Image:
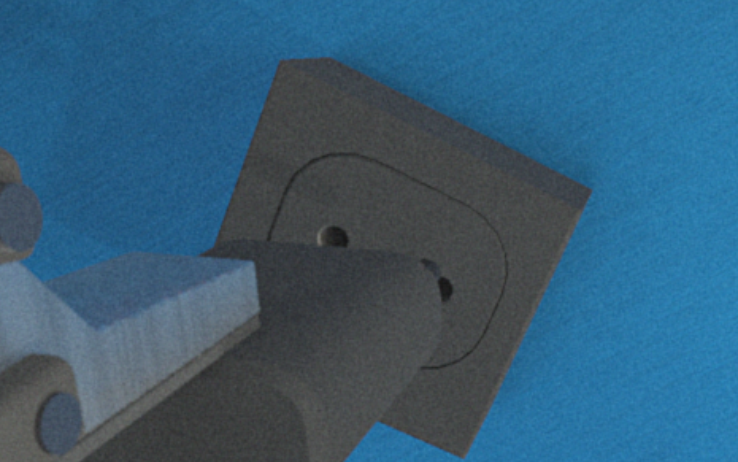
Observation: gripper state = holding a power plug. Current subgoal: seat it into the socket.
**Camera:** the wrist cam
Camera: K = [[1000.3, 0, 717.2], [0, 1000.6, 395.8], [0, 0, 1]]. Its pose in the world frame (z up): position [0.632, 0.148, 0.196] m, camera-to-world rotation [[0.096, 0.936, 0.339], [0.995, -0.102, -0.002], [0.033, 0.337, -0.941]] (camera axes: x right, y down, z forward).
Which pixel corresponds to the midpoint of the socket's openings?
[386, 265]

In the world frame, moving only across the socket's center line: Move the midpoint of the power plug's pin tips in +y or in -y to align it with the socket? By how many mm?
1.2 mm -y

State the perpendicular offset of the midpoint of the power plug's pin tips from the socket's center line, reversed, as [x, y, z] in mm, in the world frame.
[2.5, -1.2, 0.0]

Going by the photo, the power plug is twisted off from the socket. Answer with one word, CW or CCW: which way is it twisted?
CCW

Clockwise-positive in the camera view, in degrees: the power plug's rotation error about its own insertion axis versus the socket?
-23.0°

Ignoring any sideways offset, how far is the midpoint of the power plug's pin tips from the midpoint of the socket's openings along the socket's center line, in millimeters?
12.8 mm

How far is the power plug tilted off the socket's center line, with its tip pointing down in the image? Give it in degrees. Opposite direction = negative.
-3.8

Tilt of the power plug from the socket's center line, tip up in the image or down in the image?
up

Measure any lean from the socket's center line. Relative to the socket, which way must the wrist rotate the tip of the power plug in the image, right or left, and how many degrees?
Left, 3.5 degrees

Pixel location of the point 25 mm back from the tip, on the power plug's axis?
[304, 317]

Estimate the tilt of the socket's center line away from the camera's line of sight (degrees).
20.2

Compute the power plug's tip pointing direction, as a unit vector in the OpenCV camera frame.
[0.03, -0.40, 0.92]

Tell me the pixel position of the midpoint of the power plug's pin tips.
[368, 266]

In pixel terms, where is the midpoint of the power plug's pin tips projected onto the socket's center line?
[364, 282]

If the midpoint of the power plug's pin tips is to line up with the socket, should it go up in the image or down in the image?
down

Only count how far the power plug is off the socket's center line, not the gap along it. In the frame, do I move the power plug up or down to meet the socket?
down

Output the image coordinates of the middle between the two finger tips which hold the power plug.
[210, 392]

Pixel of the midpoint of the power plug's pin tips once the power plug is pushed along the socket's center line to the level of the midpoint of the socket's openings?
[390, 250]

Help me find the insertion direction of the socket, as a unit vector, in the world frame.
[0.00, 0.00, -1.00]
